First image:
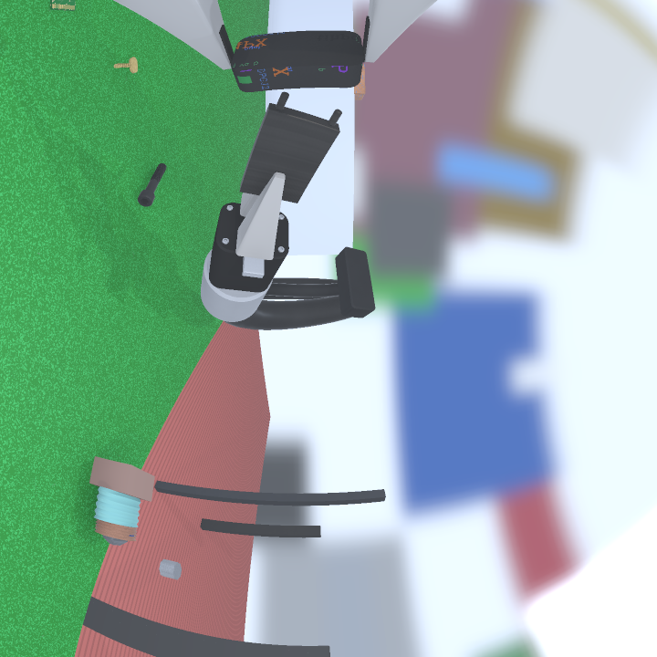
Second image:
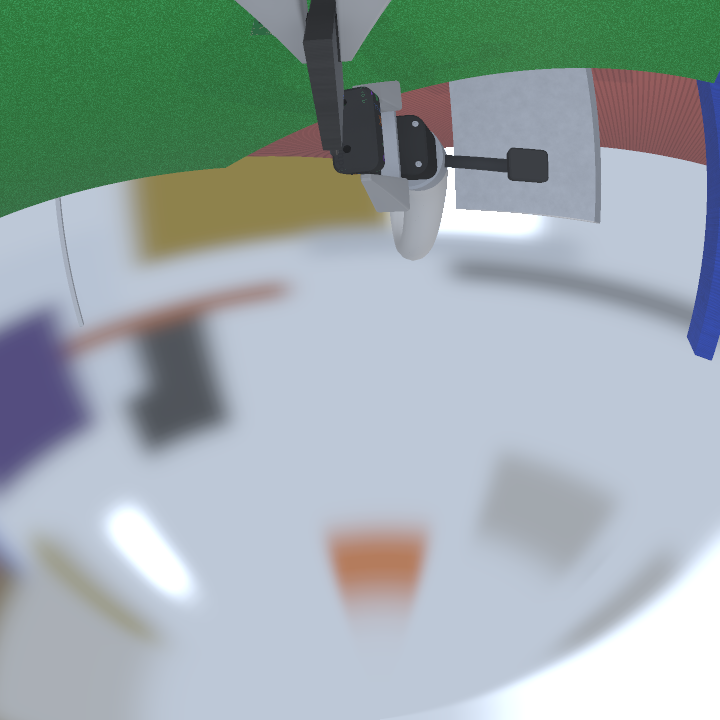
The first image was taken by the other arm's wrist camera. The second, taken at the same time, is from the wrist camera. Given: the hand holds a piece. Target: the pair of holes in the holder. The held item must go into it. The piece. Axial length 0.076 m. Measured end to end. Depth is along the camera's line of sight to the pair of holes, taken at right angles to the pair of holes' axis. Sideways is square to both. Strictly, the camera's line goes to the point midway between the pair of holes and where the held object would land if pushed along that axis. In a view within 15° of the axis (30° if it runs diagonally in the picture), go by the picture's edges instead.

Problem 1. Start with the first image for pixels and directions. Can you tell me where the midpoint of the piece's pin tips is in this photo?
(313, 101)

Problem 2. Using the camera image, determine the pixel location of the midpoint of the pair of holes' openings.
(294, 67)

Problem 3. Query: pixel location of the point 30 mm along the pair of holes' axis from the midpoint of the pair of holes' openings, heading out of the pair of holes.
(299, 105)

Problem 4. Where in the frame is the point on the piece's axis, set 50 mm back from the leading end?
(281, 166)

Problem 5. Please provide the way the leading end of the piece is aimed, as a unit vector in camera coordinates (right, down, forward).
[0.43, -0.34, -0.83]

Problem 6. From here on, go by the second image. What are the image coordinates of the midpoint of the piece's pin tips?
(335, 130)

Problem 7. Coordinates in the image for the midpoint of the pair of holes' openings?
(344, 125)

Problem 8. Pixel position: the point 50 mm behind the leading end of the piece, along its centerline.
(327, 60)

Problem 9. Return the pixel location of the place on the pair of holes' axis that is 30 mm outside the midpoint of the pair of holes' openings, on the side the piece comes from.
(321, 115)

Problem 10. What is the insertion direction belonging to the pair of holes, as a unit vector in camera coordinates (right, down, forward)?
[0.35, -0.44, 0.83]

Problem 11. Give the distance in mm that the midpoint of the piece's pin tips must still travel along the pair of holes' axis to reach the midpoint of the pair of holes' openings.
23 mm

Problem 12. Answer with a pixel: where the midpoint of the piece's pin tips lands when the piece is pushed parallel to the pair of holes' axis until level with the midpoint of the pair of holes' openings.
(351, 137)

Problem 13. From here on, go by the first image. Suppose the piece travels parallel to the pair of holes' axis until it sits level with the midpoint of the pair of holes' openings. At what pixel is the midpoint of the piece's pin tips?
(311, 71)

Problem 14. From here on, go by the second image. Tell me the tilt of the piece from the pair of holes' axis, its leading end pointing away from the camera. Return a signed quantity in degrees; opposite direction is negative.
4

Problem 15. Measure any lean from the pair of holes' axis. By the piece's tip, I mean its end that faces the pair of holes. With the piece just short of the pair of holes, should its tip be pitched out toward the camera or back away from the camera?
Out toward the camera

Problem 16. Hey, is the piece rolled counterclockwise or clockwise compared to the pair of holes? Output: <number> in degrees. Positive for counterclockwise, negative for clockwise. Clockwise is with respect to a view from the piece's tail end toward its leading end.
0

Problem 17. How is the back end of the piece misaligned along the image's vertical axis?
Tilted up

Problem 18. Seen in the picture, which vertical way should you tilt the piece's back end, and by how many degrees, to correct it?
Down, 33°

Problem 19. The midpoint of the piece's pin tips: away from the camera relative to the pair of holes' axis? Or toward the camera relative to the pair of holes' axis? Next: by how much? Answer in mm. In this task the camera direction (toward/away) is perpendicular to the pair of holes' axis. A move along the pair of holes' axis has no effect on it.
toward, 7 mm

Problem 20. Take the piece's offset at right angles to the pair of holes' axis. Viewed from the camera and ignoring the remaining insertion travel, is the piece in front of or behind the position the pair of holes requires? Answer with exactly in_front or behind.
in_front

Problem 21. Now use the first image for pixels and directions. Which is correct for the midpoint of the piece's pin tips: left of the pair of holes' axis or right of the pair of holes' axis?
right

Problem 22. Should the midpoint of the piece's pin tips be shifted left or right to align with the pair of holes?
left
